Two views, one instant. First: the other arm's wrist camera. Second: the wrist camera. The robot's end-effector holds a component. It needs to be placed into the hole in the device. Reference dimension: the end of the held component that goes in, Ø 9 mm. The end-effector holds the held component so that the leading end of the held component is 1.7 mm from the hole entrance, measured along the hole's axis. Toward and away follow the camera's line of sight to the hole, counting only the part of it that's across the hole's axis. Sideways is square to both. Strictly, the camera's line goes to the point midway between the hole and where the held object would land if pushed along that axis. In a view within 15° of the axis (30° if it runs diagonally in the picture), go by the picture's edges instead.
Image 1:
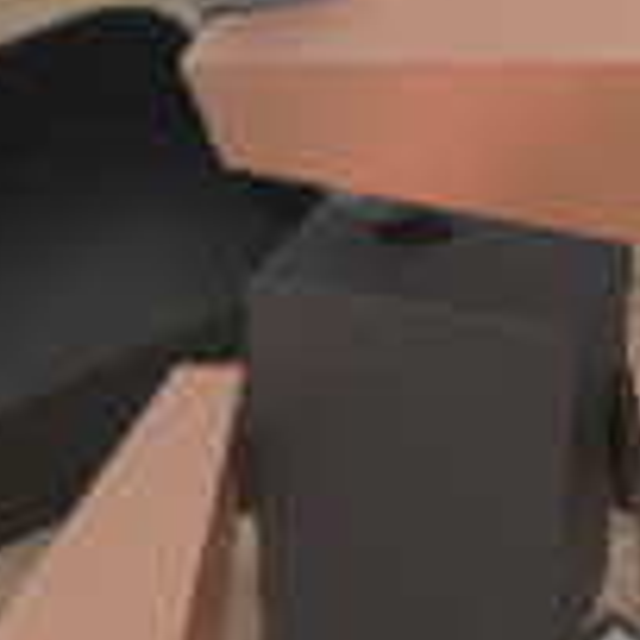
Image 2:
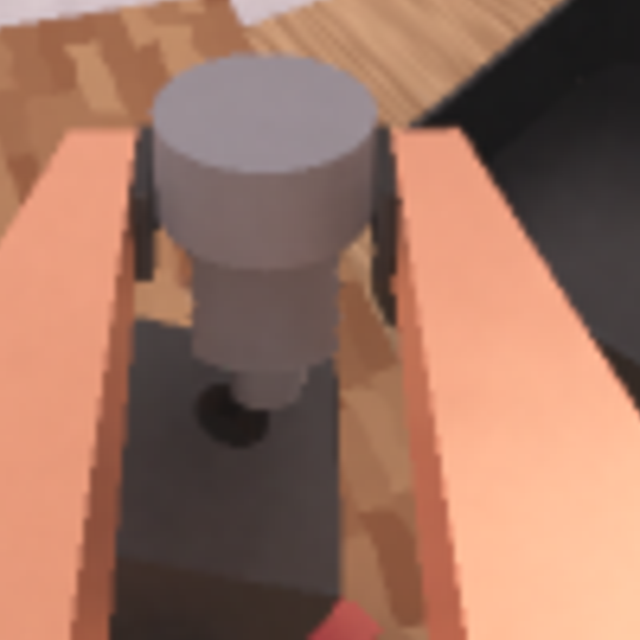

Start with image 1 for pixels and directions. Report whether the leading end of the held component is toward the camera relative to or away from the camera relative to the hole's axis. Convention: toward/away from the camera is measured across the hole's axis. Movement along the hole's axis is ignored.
away
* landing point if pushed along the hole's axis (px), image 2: (261, 395)
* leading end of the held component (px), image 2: (265, 387)
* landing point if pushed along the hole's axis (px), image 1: (389, 211)
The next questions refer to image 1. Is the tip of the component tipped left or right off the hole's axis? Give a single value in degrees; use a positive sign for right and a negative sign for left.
+16.5
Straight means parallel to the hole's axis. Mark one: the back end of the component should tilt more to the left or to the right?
right
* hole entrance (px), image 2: (232, 414)
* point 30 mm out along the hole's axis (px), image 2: (315, 263)
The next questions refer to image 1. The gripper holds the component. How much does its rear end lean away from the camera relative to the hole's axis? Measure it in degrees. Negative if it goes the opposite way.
-14.4
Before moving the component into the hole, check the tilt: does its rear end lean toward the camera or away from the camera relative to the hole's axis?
toward
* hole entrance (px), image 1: (412, 229)
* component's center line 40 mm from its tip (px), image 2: (264, 115)
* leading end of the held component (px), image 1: (389, 198)
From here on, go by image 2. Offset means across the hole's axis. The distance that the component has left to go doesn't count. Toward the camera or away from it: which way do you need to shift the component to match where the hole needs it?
Toward
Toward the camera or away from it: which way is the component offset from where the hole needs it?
Away
